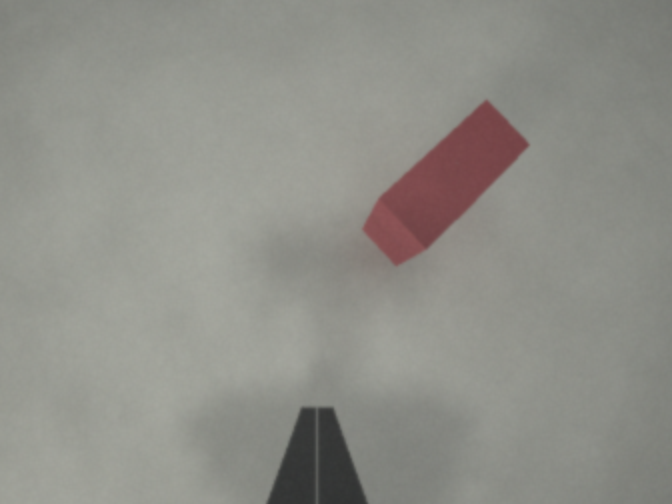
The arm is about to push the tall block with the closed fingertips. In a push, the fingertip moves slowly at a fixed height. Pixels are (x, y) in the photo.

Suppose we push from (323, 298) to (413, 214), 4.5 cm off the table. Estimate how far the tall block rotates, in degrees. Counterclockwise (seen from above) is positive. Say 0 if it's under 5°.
0
